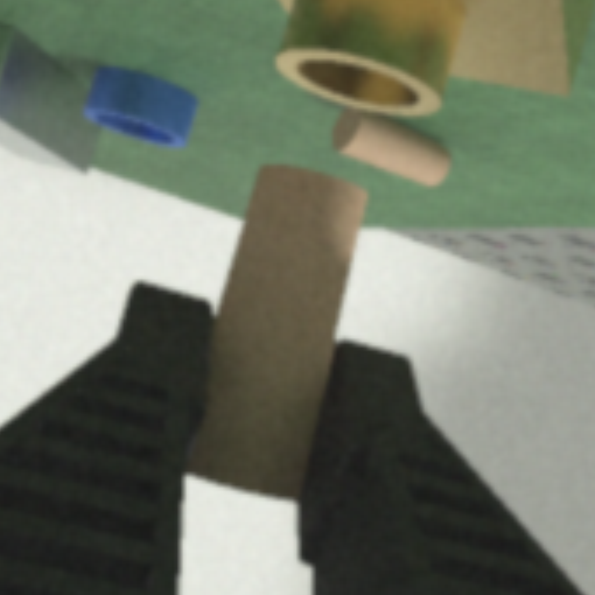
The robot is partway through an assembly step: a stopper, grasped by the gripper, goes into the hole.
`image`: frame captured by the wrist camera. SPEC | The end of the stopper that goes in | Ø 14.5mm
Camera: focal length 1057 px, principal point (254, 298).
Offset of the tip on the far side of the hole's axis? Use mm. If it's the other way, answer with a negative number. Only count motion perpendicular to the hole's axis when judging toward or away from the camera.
1

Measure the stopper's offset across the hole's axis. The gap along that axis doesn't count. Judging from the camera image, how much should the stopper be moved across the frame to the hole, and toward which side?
2 mm toward the right

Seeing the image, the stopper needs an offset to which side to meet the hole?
The right

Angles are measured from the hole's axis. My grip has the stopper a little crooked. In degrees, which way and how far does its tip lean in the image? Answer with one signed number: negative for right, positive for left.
1.5°
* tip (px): (313, 182)
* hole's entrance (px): (357, 84)
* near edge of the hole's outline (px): (363, 66)
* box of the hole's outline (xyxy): [296, 58, 419, 107]
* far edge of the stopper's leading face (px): (310, 192)
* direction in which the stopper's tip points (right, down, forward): [0.25, -0.96, 0.08]
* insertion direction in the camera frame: [0.28, -0.96, 0.06]
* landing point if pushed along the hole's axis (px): (342, 81)
